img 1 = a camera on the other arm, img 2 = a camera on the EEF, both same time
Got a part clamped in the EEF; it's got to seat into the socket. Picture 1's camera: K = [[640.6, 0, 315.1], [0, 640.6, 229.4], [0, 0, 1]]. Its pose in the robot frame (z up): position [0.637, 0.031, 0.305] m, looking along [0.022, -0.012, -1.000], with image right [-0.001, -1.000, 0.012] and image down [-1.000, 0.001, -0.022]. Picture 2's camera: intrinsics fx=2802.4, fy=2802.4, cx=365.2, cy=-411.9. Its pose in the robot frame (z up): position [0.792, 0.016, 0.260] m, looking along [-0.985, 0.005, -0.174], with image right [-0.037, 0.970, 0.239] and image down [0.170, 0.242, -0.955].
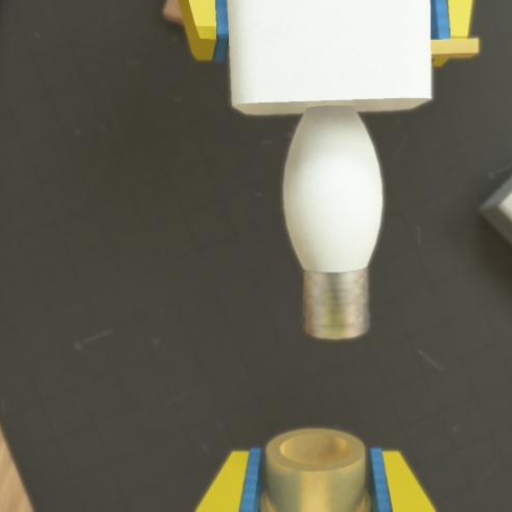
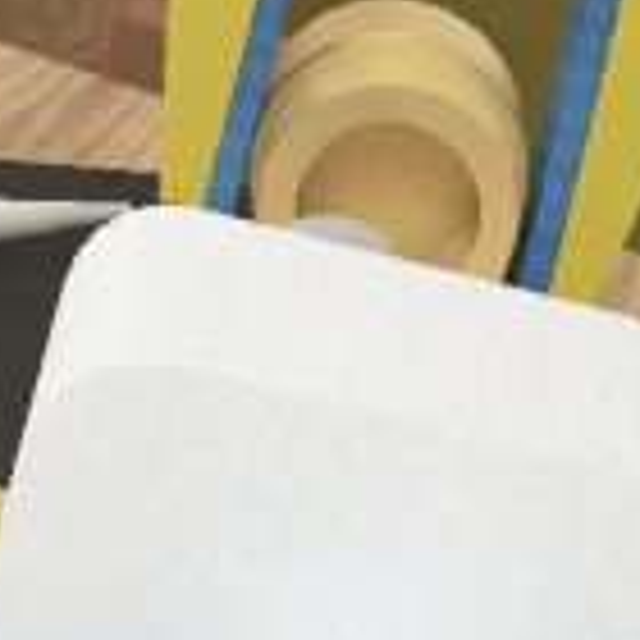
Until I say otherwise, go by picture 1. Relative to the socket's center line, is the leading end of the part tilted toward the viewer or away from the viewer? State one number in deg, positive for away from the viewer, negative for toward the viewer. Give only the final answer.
1
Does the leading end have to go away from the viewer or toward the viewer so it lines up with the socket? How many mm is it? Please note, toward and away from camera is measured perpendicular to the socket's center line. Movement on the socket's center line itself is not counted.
toward, 1 mm
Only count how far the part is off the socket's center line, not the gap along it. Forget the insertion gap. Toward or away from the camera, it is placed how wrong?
Too far away from the camera
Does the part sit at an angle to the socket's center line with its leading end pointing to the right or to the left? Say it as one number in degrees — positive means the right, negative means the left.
2
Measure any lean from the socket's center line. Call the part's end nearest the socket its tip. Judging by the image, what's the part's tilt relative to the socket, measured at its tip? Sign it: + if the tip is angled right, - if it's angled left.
2°
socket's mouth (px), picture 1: (315, 448)
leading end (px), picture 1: (336, 330)
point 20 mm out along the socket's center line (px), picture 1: (315, 346)
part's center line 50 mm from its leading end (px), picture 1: (328, 62)
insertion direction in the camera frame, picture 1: [0.00, 1.00, 0.09]
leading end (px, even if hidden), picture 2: (324, 308)
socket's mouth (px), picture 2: (388, 213)
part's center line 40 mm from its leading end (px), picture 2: (335, 544)
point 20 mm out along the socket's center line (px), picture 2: (387, 297)
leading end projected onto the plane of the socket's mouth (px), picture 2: (332, 209)
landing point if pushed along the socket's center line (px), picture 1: (336, 446)
